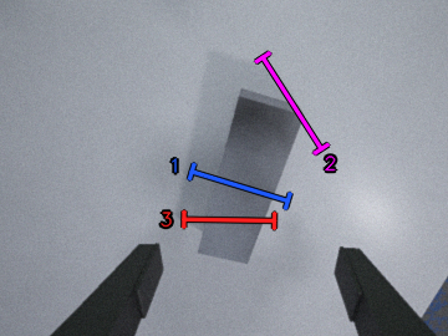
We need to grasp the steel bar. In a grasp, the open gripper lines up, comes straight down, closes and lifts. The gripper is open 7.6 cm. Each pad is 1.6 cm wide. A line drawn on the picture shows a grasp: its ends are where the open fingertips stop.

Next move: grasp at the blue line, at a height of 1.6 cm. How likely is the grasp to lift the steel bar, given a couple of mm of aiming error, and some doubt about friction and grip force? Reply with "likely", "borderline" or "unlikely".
likely
